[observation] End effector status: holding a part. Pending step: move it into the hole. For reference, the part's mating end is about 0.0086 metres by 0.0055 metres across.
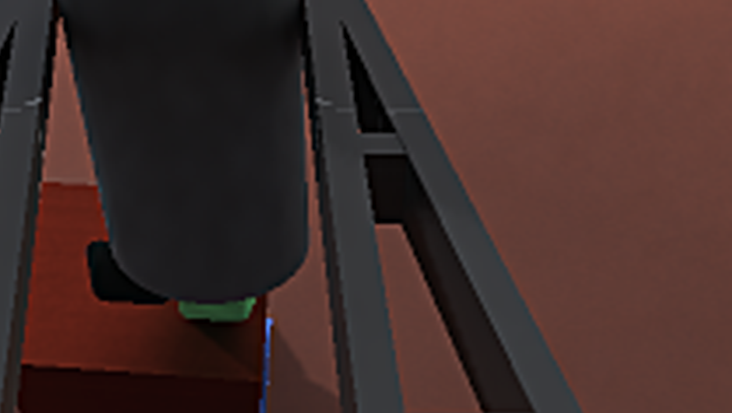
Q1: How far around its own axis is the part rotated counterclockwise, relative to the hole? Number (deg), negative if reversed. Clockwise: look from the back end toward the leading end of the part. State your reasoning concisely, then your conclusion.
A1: Across its leading end, its midline runs from [170, 290] to [262, 294]
Matched to the hole, that would run from [170, 290] to [262, 294]
So it's rolled about 0°
So: 0
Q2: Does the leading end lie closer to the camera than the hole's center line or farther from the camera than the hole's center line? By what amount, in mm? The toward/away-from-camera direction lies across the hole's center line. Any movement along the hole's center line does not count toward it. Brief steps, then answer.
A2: Leading end at [216, 292], hole at [134, 272]
Gap along the axis ≈ 0.6 mm
Pushed straight in, it lands at [216, 296]
Its miss has a component of 24.5 px closer to the camera
Scale that way ≈ 9.29 px/mm
Offset = 24.5 / 9.29 = 2.6 mm
So: closer, 2.6 mm
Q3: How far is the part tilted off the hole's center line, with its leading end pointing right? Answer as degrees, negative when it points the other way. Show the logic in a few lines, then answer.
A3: Leading end at [216, 292]
30 mm back along its center line: [194, 124]
If it were straight, that would be at [219, 83]
The difference has a component of 25.9 px left
At about 12.58 px/mm, that's 25.9 / 12.58 = 2.1 mm
Its back end leans asin(2.1 / 30) = 4° that way, so its leading end points right
So: +4
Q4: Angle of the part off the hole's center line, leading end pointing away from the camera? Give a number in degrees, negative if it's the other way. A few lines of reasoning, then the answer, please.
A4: Leading end at [216, 292]
30 mm back along its center line: [194, 124]
If it were straight, that would be at [219, 83]
The difference has a component of 37.6 px closer to the camera
At about 9.9 px/mm, that's 37.6 / 9.9 = 3.8 mm
Its back end leans asin(3.8 / 30) = 7° that way, so its leading end points farther from the camera
So: +7
